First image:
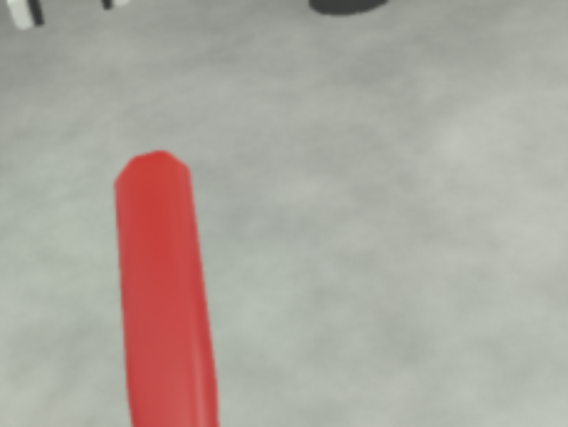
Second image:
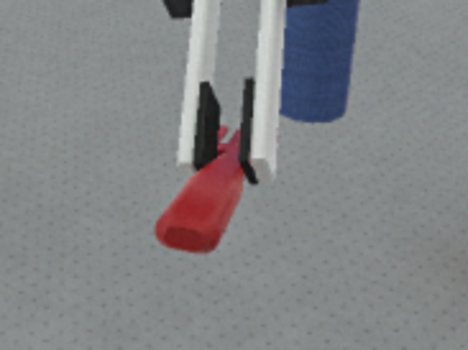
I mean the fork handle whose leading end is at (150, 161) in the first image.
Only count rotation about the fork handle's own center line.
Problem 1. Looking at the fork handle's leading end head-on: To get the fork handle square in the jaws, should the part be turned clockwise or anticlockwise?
Anticlockwise
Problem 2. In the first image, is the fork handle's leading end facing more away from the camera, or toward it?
Away
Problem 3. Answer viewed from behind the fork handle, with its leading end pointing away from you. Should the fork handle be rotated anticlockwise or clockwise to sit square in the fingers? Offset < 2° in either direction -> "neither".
Clockwise
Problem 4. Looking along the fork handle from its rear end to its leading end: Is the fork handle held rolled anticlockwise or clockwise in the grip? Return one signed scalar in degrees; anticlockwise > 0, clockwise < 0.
15
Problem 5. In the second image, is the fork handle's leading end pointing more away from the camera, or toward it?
Toward
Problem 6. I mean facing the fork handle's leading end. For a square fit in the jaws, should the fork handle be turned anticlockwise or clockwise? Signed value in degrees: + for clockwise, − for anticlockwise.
-15
